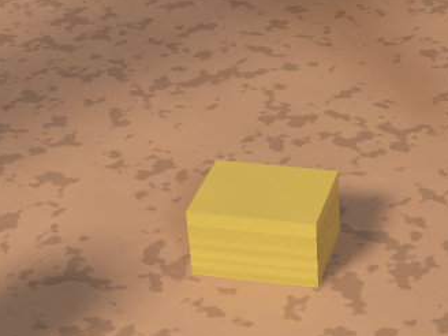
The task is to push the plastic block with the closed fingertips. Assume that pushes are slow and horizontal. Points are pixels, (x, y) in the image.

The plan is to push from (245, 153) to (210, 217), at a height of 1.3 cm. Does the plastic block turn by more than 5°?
Yes
